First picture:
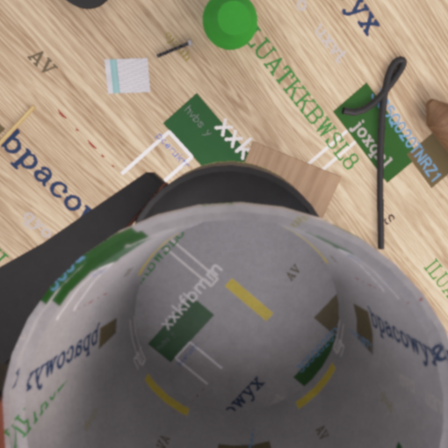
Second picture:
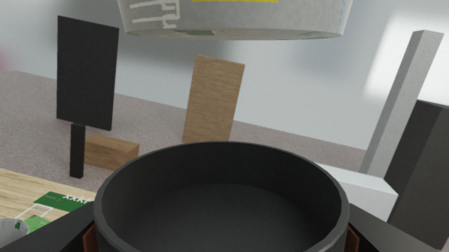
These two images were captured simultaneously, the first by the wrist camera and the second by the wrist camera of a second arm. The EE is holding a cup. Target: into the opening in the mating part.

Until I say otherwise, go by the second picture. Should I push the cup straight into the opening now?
Yes. It's lined up and straight, so push it straight in.
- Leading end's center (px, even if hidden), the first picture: (237, 315)
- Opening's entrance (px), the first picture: (229, 269)
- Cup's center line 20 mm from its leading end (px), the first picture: (236, 350)
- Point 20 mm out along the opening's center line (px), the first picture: (227, 288)
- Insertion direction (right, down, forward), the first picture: [-0.01, -0.16, 0.99]
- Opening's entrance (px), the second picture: (222, 179)
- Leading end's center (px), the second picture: (232, 36)
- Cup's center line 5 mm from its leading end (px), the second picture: (233, 15)
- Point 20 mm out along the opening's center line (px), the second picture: (222, 113)
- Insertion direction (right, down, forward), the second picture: [-0.01, 0.96, 0.28]
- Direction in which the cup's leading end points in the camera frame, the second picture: [-0.01, 0.96, 0.28]
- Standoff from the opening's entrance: 40.2 mm
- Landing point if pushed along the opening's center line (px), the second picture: (230, 176)
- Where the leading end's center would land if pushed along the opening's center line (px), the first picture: (238, 270)
